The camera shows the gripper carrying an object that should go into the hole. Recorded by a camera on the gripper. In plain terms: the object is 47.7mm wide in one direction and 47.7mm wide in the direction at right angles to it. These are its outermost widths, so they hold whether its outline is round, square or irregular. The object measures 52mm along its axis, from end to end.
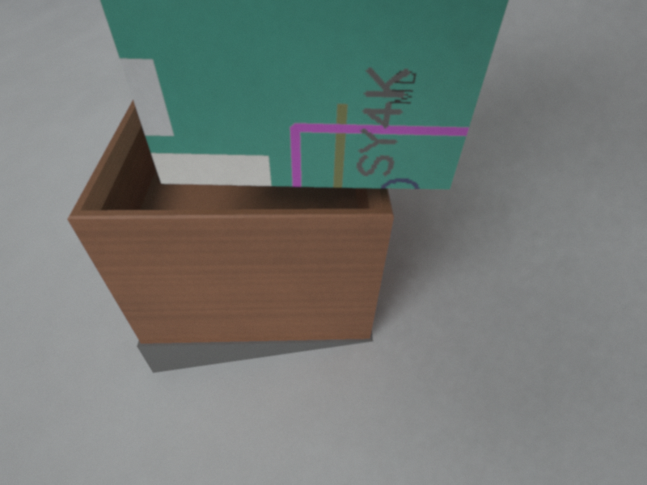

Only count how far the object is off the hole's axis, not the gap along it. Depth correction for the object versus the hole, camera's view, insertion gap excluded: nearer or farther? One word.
farther
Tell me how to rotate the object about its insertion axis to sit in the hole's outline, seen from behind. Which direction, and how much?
Counterclockwise, 2.2 degrees
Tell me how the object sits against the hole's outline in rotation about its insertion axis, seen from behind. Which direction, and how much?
Clockwise, 2.2 degrees
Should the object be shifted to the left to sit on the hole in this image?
Yes
